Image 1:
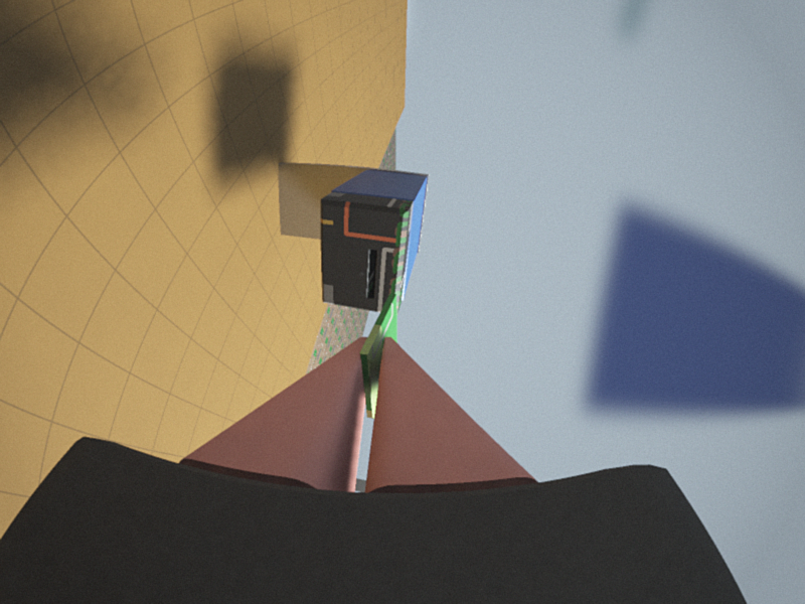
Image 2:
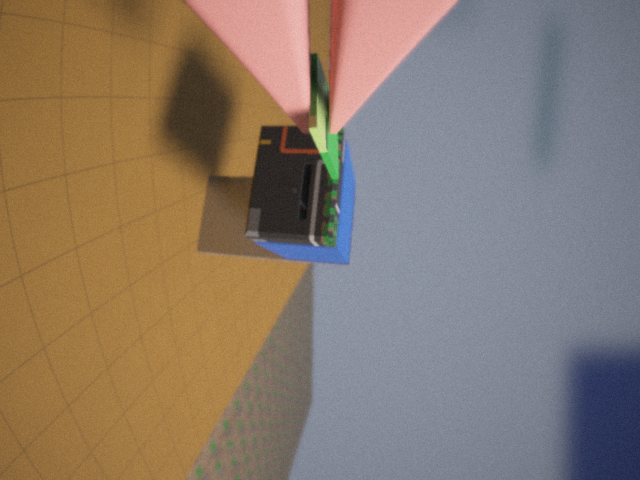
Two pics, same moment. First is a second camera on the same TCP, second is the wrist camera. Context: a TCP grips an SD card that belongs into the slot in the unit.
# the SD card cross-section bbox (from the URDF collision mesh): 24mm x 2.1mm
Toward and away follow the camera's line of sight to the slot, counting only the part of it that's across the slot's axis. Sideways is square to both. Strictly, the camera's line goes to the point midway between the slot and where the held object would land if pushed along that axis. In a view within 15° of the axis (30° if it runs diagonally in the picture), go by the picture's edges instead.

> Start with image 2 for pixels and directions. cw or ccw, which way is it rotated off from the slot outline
ccw
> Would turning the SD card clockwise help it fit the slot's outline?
Yes.
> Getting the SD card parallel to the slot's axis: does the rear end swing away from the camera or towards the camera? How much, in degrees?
4° towards
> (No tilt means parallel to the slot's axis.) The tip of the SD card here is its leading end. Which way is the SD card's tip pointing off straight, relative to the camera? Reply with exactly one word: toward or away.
toward
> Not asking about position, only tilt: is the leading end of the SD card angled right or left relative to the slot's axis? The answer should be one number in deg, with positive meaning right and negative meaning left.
+1
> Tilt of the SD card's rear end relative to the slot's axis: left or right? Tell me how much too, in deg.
1° left
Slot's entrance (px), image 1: [371, 275]
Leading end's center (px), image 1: [394, 324]
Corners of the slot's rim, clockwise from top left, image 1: [369, 249], [377, 250], [373, 298], [367, 297]
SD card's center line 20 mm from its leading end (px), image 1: [378, 361]
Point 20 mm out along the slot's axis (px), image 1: [360, 297]
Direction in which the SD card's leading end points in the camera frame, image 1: [0.20, -0.47, 0.86]
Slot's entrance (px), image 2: [305, 190]
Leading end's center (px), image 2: [334, 145]
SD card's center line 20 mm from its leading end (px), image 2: [322, 112]
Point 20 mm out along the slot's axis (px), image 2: [295, 175]
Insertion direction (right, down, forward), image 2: [0.15, 0.17, 0.97]
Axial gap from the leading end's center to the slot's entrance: 39.6 mm
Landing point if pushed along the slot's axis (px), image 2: [345, 183]
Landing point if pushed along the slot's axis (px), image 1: [409, 272]
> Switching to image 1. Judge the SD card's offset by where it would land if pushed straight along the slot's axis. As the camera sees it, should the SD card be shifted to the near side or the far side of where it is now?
the far side
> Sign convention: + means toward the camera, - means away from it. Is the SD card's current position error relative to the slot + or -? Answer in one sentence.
The error is +.
